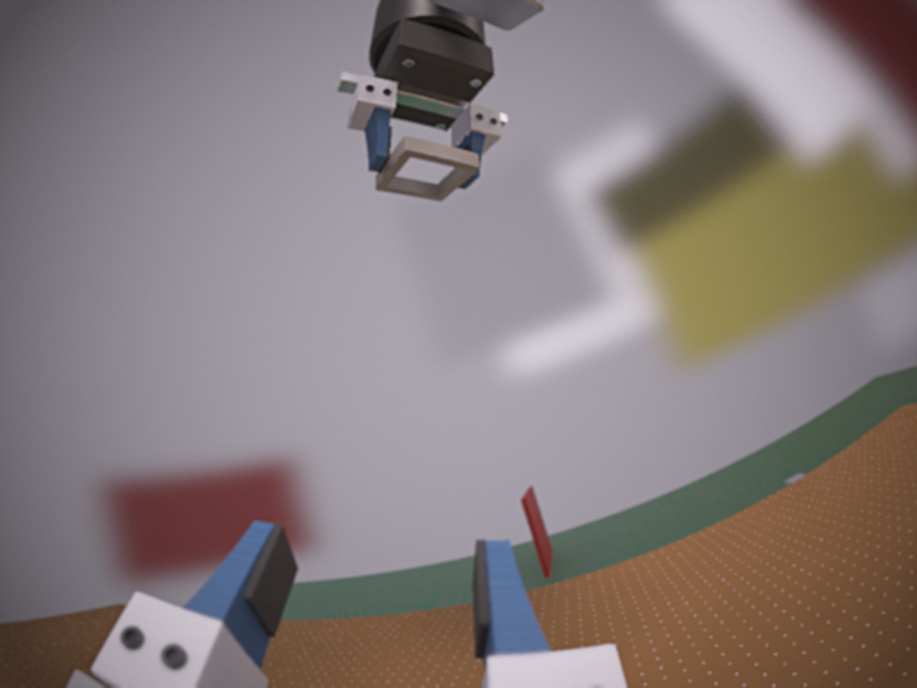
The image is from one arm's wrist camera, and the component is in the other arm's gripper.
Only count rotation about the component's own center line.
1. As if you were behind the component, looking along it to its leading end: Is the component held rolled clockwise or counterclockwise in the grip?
counterclockwise
